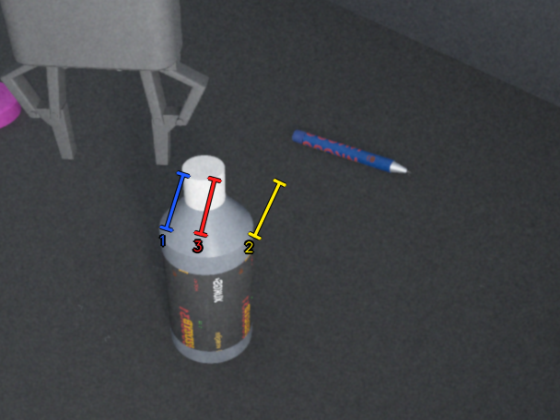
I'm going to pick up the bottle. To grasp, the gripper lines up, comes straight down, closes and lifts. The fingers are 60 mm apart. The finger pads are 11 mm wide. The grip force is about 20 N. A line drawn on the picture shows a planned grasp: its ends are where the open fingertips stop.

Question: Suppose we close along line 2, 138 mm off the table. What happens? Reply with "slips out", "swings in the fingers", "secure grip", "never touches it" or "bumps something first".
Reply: never touches it
